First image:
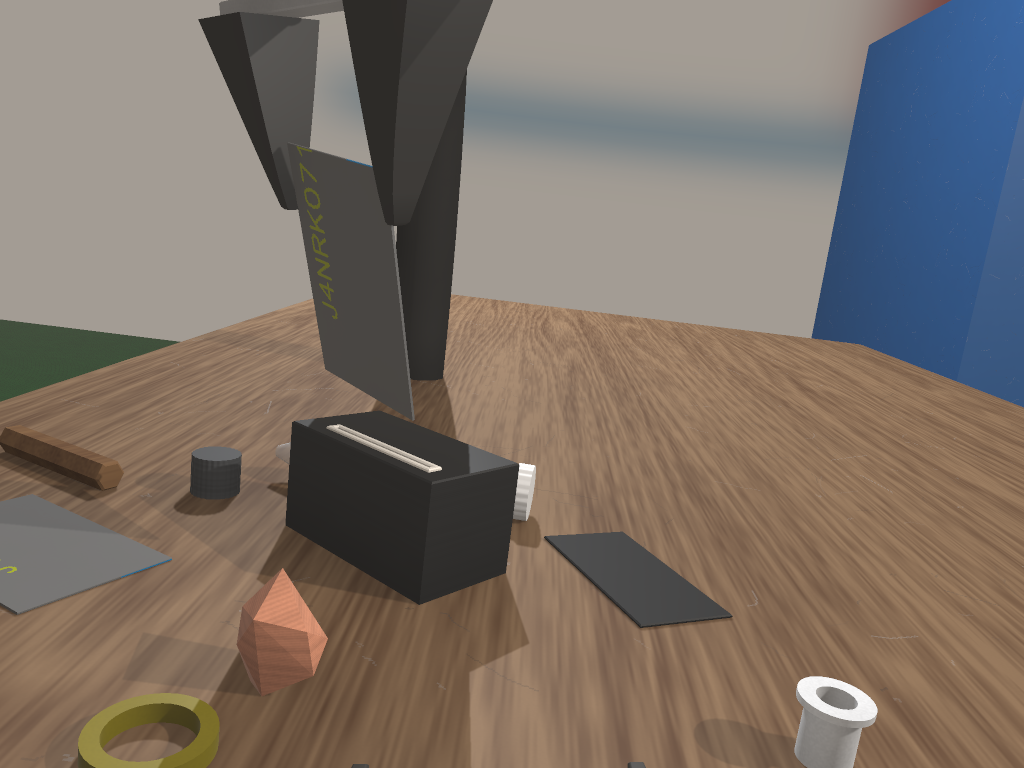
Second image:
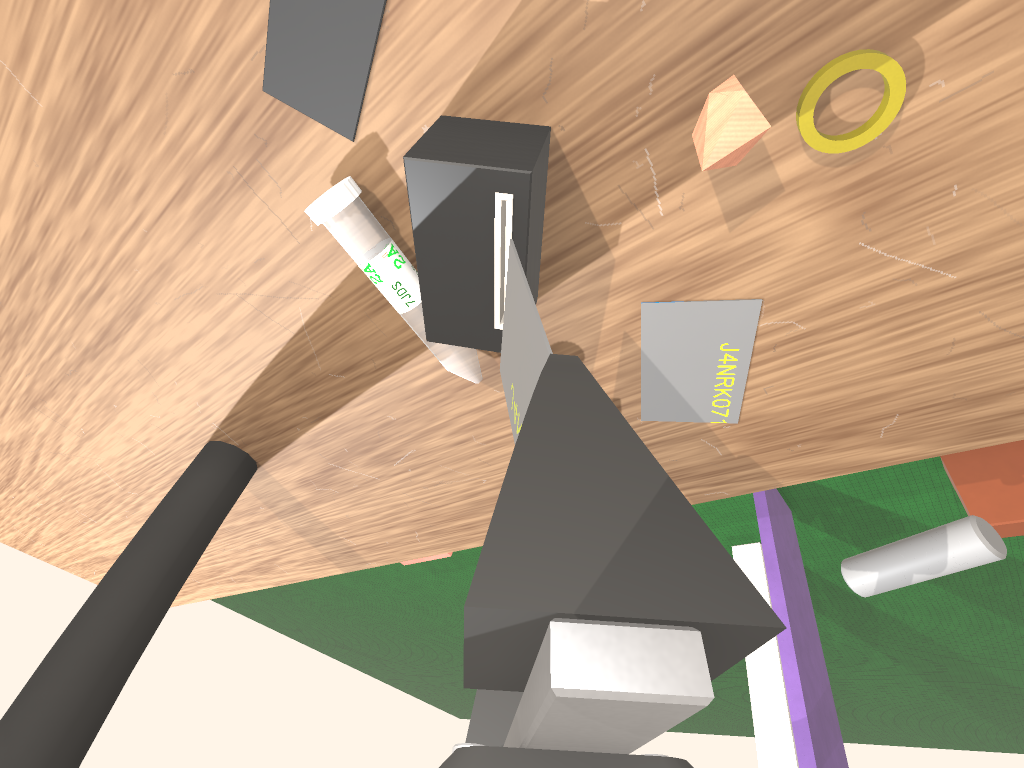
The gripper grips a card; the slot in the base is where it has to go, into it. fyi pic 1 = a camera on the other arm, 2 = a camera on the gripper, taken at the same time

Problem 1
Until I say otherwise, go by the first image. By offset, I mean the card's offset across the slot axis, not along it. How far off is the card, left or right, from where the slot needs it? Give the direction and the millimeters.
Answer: 6.6 mm left
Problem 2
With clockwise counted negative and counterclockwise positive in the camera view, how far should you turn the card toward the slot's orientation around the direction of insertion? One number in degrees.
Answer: +3°
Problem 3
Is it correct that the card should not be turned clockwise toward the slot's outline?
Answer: Yes
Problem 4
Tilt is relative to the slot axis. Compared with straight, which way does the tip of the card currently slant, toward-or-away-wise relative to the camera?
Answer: Away from the camera
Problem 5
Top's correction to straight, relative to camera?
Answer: 17° away from the camera.
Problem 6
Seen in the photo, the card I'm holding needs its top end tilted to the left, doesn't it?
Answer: No
